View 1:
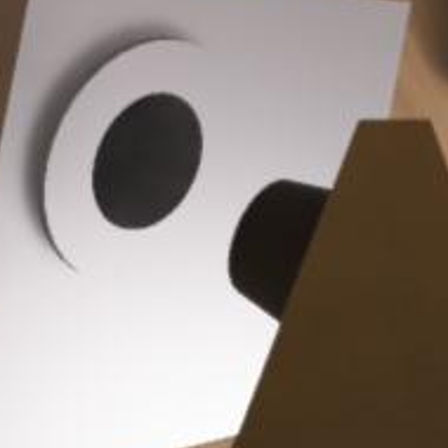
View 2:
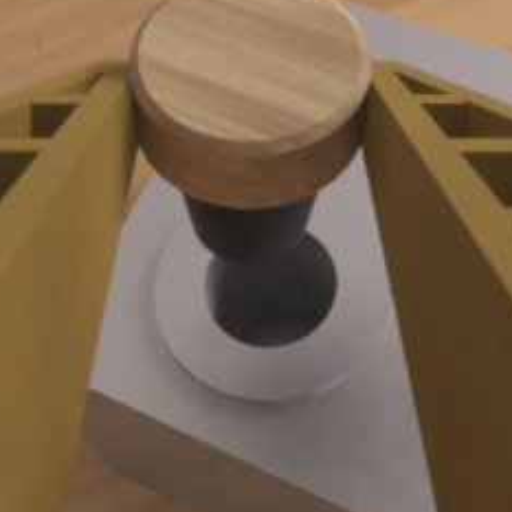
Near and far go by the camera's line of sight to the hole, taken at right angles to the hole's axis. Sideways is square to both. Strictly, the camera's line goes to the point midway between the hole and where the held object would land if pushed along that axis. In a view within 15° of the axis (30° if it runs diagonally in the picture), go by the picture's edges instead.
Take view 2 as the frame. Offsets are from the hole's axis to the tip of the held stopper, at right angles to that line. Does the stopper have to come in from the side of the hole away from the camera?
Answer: No
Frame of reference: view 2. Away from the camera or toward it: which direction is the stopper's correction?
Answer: Away from the camera.
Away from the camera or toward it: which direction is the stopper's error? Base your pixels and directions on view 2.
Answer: Toward the camera.
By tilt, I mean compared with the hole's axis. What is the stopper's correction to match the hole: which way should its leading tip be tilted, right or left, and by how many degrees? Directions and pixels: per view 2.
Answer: Right, 8 degrees
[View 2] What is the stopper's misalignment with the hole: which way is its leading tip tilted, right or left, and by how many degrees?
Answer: Left, 8 degrees
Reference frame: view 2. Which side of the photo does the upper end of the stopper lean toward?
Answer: The right.
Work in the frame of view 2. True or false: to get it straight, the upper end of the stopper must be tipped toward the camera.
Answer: True
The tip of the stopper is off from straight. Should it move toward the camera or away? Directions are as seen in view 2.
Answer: away
